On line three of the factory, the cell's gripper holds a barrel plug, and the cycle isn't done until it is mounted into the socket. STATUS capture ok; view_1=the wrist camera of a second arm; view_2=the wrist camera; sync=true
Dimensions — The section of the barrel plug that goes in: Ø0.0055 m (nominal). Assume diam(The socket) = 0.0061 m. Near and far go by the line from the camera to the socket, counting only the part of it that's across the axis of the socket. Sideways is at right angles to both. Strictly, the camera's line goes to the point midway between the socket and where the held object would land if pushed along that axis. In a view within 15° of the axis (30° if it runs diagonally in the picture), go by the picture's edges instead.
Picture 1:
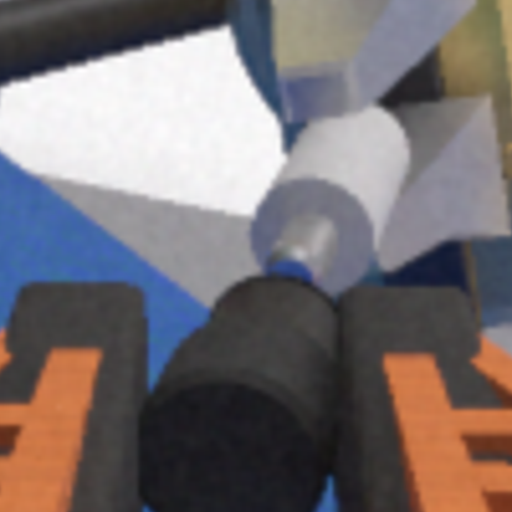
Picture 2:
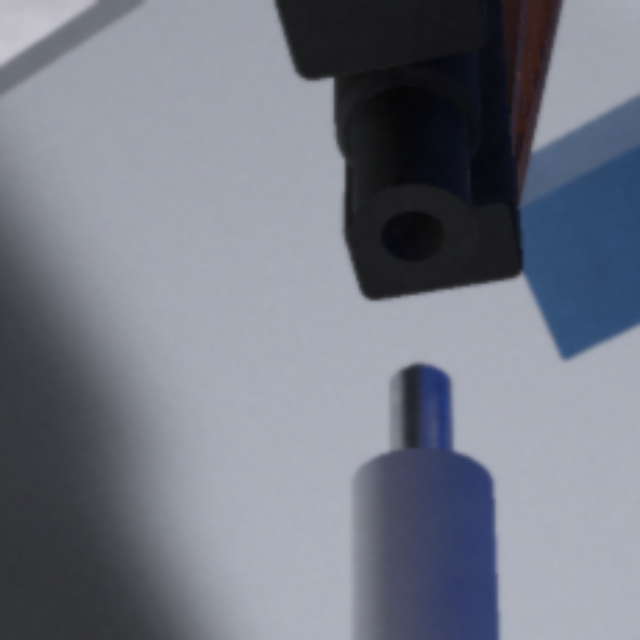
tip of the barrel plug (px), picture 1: [291, 278]
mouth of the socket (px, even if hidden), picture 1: [276, 342]
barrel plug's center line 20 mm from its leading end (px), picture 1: [326, 208]
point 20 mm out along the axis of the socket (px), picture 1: [308, 265]
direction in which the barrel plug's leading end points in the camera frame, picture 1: [-0.22, 0.31, -0.92]
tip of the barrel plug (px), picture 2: [420, 377]
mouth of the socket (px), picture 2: [413, 236]
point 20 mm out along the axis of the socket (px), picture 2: [422, 417]
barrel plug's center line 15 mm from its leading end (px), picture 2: [423, 530]
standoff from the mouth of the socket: 17 mm
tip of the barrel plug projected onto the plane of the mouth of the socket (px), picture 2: [413, 226]
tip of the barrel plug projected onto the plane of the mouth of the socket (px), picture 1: [263, 344]

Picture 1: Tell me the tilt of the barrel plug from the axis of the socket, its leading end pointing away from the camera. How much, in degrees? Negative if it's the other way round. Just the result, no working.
2

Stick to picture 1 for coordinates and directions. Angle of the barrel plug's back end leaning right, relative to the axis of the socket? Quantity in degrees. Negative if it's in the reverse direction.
1

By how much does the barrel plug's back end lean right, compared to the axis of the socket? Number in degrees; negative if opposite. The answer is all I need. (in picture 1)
1

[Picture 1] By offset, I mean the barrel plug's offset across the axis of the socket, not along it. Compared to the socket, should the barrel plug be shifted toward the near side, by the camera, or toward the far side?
Toward the near side, 1 mm.

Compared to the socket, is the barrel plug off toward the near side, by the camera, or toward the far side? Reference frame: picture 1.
Toward the far side, 1 mm.
